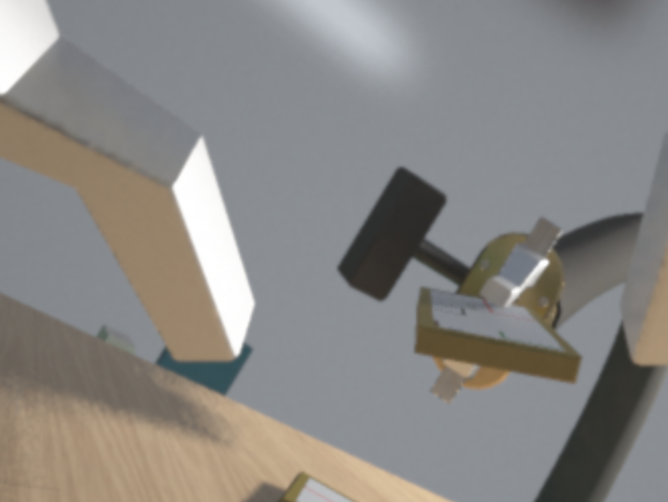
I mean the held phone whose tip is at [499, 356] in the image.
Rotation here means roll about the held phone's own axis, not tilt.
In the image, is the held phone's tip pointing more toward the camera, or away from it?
toward
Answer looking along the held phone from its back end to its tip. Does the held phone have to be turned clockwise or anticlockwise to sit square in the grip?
anticlockwise
